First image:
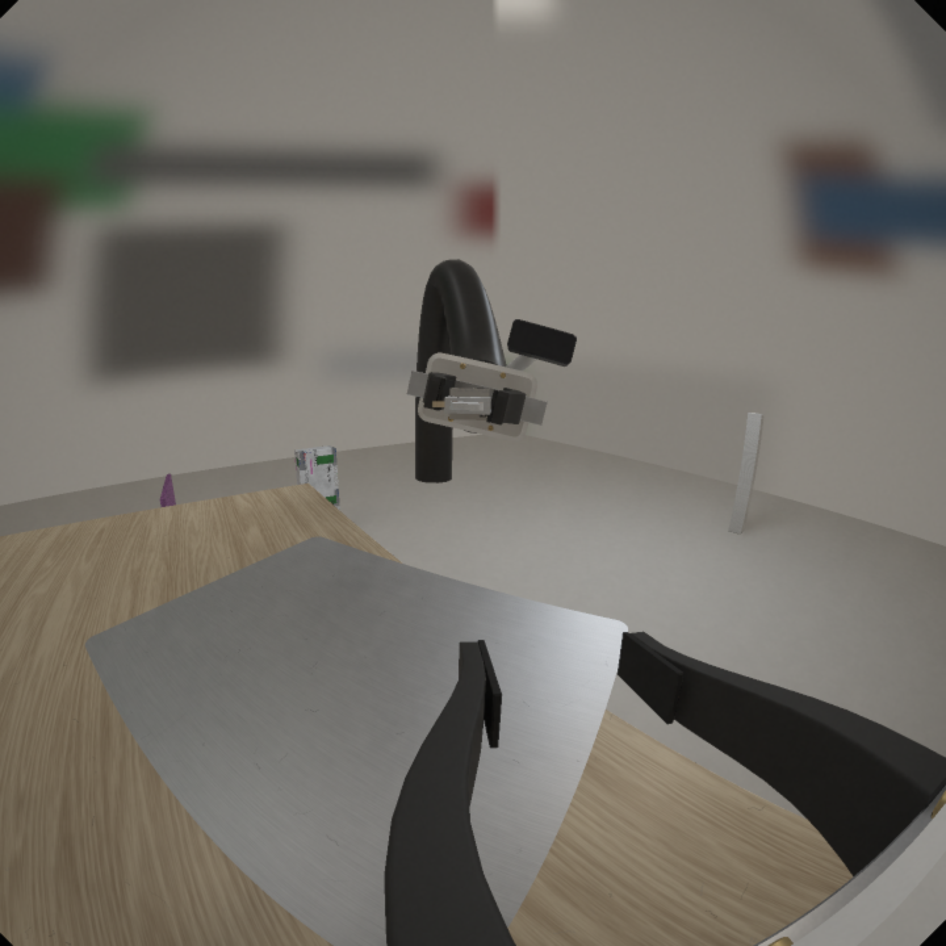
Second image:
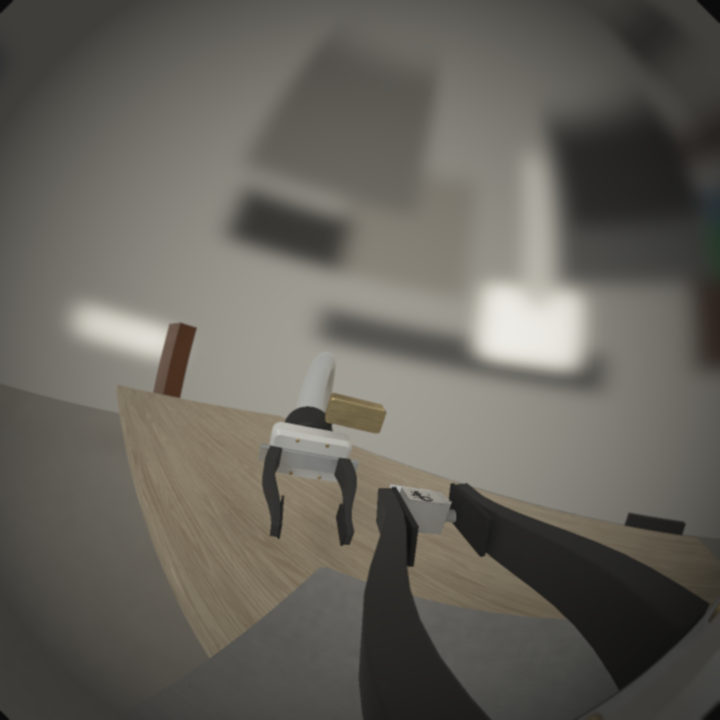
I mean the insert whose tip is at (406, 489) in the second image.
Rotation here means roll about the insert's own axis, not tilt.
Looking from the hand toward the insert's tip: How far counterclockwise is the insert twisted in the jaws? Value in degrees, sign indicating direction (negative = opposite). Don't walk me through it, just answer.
-11
